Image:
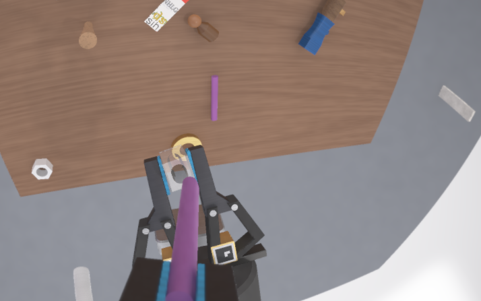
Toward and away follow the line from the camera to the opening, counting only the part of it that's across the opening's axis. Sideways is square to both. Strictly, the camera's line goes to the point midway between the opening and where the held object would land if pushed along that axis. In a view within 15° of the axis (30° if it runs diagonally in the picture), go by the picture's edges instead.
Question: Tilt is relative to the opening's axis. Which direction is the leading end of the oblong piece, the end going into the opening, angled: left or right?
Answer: right

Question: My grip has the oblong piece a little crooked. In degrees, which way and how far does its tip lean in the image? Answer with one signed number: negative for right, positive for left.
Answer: -11°

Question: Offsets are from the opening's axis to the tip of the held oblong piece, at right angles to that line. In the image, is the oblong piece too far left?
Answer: No

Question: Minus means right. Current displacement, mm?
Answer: -3 mm

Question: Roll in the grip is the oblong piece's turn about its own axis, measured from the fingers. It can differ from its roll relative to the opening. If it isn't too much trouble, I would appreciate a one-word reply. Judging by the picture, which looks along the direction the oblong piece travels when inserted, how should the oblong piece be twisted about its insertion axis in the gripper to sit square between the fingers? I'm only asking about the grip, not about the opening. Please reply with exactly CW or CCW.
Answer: CW

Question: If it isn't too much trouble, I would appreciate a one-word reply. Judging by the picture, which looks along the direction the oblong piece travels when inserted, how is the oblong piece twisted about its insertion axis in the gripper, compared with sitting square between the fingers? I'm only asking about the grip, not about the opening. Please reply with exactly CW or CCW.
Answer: CCW
